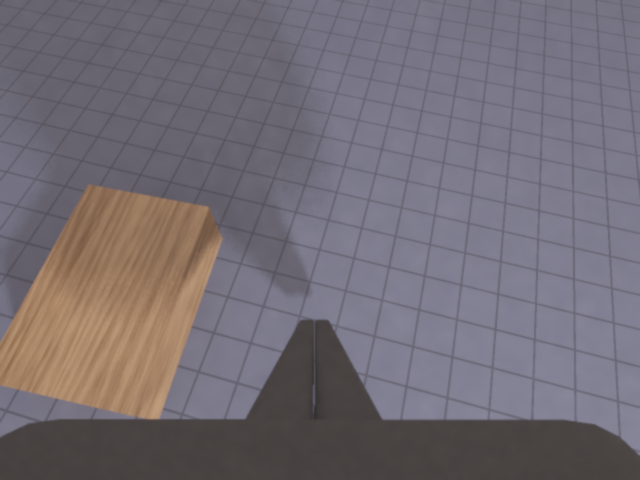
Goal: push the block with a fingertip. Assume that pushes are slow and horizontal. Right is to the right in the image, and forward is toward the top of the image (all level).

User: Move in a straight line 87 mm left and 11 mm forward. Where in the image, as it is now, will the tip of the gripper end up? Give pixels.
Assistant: (99, 297)

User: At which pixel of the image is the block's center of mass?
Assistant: (121, 297)

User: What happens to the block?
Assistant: It slides along with almost no turn.
